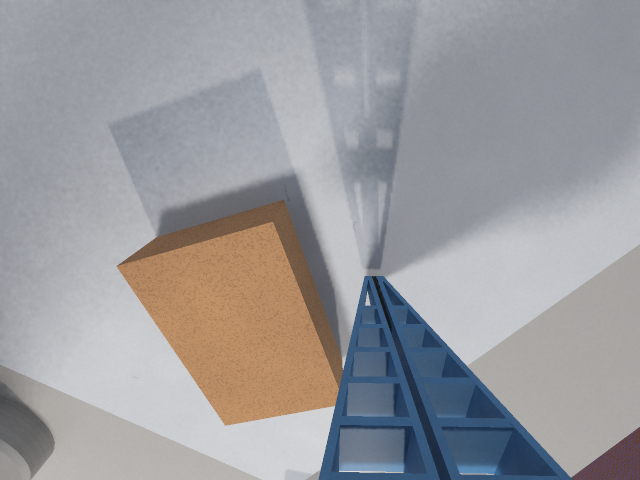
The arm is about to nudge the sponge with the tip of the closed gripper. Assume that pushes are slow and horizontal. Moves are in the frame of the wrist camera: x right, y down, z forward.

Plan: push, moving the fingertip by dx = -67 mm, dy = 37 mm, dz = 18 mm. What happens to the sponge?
It slides, and turns clockwise by about 40° (seen from above).

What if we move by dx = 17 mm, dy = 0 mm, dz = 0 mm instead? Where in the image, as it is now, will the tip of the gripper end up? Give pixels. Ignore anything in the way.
(408, 281)
